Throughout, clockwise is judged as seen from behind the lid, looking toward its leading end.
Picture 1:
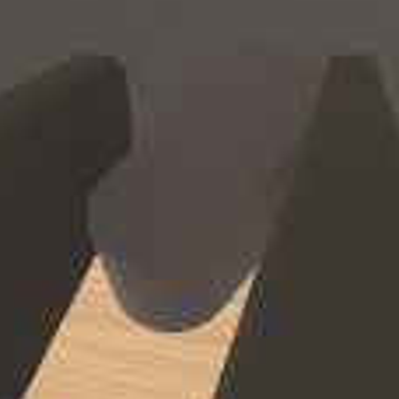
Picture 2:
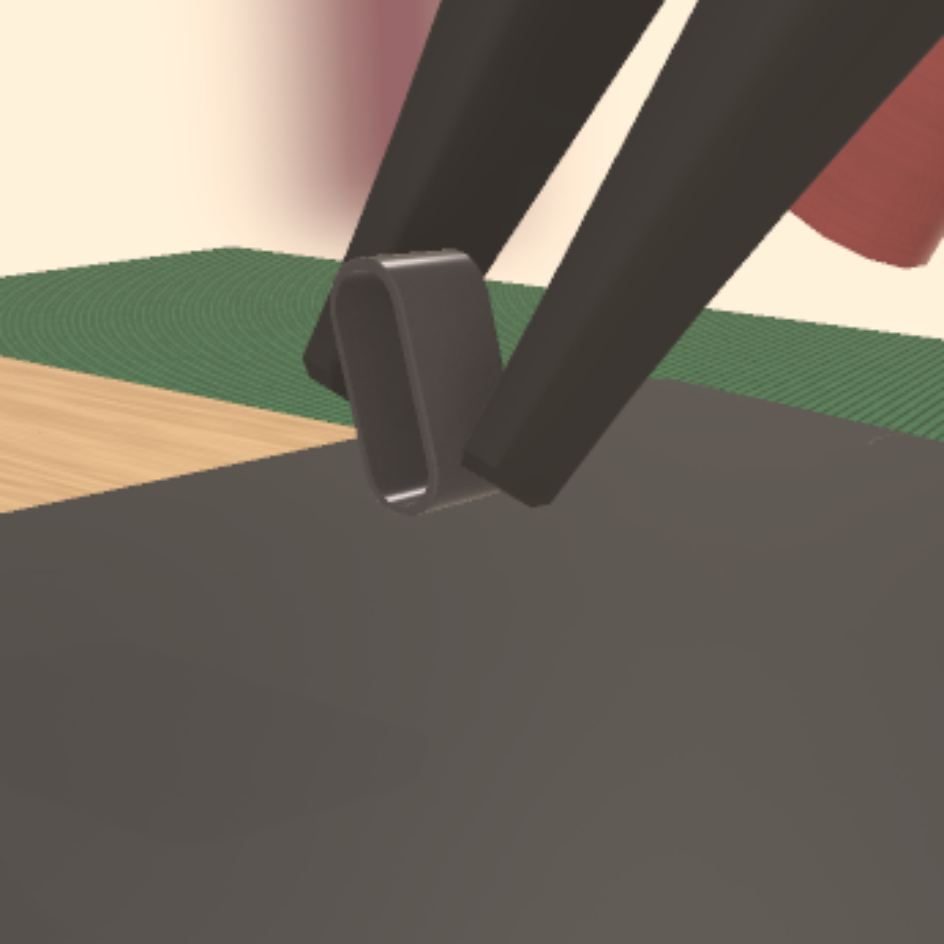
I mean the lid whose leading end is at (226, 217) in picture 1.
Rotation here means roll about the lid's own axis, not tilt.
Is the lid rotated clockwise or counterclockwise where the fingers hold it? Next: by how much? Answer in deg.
clockwise, 31 deg
